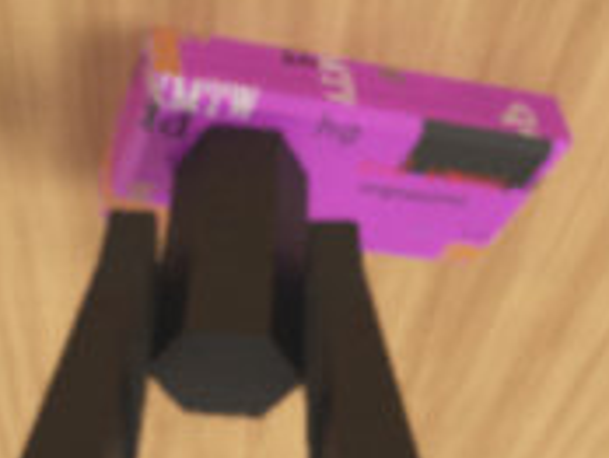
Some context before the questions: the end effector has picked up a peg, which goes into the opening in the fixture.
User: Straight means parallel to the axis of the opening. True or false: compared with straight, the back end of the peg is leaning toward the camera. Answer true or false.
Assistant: true

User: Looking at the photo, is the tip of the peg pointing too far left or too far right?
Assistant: It's pointing too far right.

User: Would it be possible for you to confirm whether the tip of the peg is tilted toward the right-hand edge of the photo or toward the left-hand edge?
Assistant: It is tilted toward the right-hand edge.

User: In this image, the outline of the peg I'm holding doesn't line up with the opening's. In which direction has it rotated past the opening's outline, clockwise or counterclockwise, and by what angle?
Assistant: Counterclockwise, 16.0°.

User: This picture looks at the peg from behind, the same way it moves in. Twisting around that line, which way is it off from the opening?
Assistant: Counterclockwise.

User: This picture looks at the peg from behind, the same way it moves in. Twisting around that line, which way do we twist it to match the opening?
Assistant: Clockwise.

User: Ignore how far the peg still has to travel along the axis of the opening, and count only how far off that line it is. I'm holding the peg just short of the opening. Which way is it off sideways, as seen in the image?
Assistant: Right.

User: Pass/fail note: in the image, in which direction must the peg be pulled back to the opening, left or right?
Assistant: Left
